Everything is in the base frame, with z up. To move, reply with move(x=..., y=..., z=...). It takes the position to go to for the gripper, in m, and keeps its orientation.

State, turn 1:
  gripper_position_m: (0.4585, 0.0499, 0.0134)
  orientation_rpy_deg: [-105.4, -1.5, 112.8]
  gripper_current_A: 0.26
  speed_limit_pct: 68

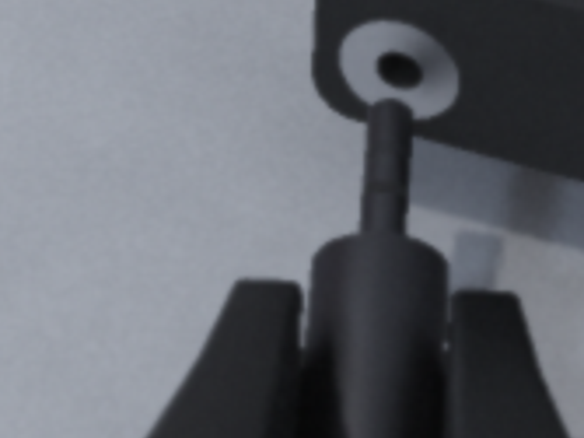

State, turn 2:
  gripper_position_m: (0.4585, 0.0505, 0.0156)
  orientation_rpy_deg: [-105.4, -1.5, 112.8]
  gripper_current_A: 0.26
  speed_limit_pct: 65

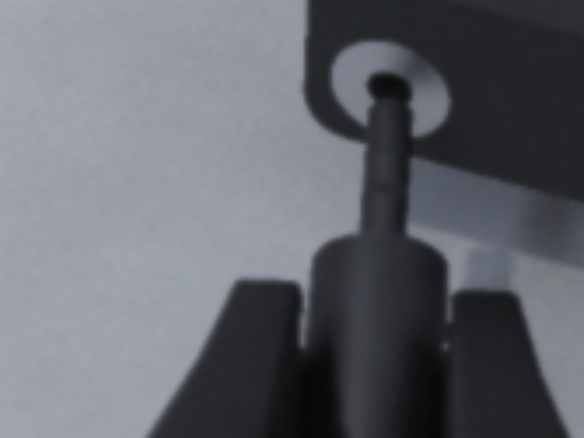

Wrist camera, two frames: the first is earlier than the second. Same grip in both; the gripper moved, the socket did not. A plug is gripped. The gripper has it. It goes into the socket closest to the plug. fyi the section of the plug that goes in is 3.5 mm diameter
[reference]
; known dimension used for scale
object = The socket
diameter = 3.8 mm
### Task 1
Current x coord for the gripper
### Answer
0.4585
